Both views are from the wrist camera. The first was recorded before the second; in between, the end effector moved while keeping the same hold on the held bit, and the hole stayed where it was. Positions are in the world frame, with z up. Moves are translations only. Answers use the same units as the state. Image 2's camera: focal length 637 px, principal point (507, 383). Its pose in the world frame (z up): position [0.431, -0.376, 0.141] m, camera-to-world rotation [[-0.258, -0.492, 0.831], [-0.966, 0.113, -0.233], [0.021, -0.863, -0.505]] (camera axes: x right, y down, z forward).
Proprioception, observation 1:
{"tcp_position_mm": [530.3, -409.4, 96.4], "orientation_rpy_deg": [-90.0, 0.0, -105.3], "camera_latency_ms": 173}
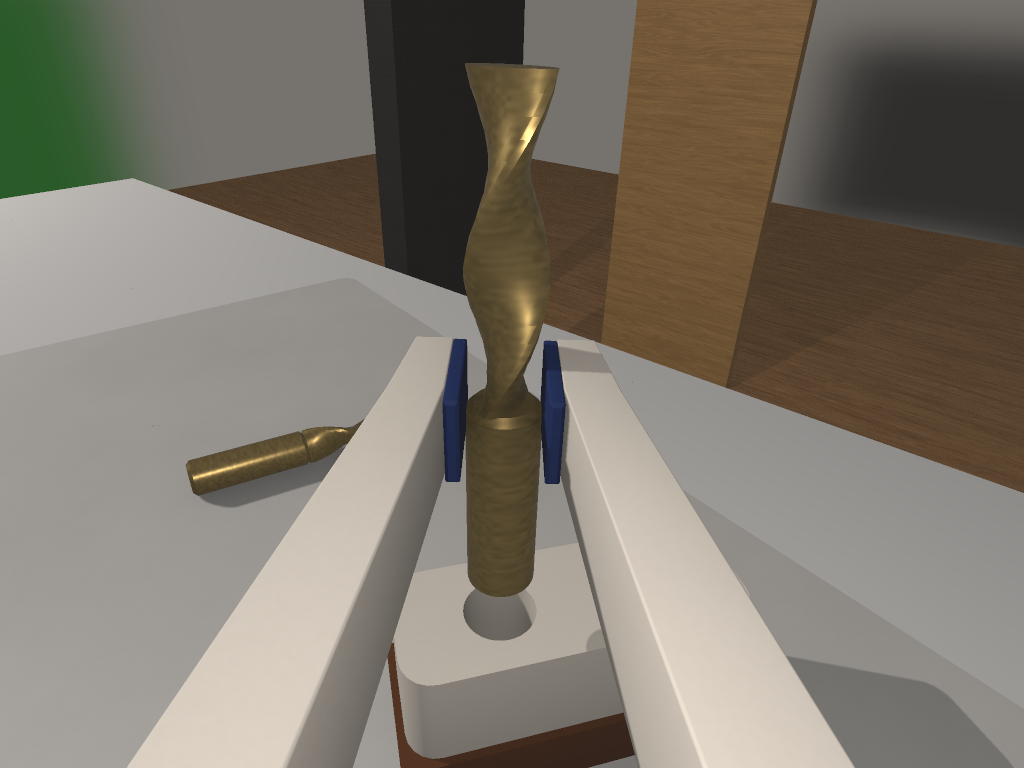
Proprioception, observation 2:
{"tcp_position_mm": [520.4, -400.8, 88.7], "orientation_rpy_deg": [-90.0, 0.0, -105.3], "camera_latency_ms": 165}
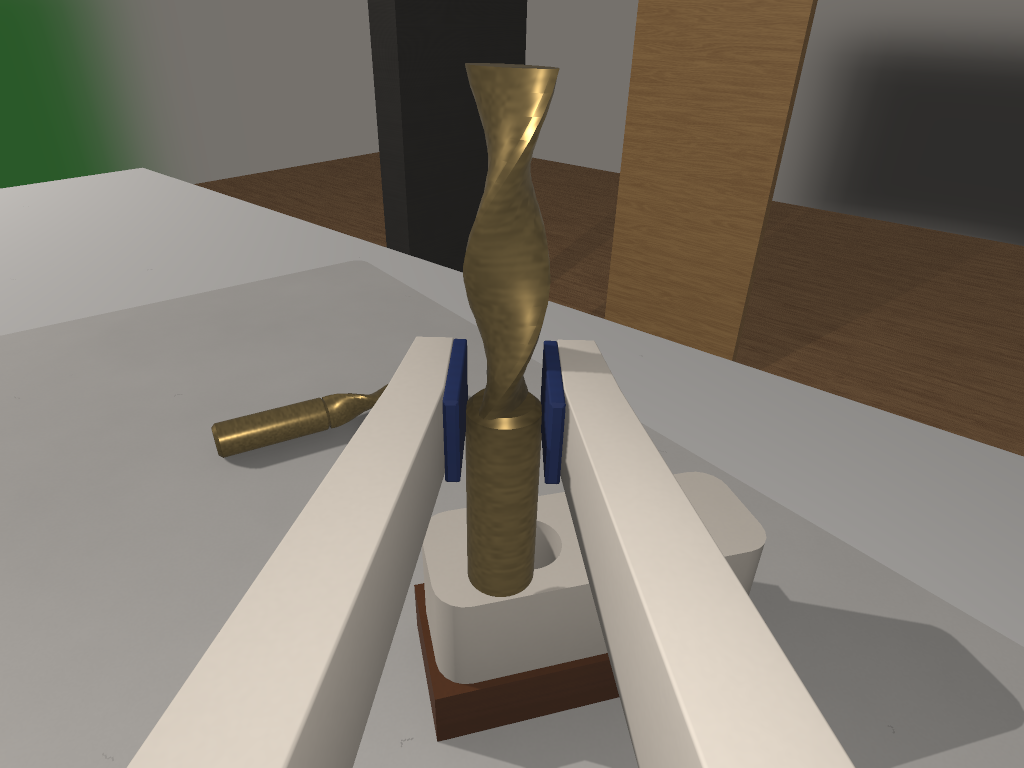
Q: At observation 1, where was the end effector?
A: [530.3, -409.4, 96.4]
